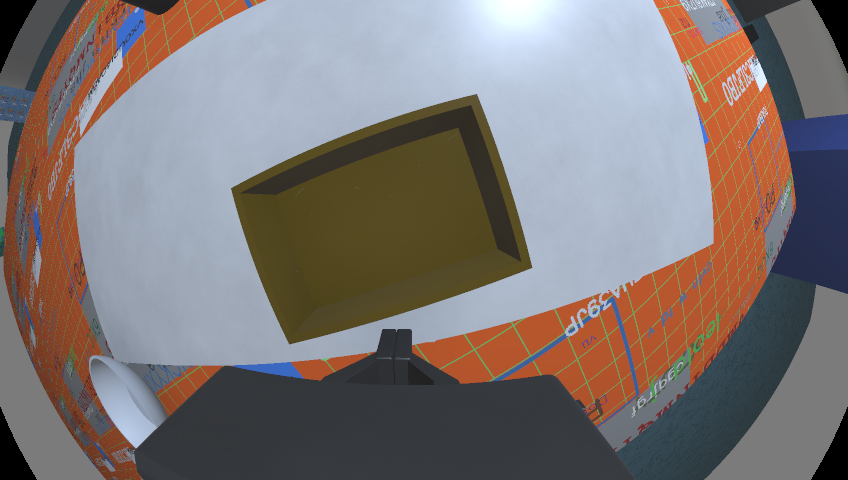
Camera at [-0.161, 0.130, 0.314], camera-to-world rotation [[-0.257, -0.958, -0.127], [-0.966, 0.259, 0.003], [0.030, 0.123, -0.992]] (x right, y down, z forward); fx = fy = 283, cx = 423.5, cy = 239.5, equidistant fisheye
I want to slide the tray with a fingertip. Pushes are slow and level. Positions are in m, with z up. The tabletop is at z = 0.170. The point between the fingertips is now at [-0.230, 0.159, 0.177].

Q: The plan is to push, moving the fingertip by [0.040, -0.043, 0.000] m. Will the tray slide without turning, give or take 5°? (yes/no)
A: no

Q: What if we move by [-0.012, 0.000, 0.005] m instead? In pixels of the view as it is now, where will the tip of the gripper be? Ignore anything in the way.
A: [403, 368]

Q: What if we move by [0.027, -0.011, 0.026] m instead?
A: [400, 314]

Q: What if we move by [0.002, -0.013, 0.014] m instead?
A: [420, 348]
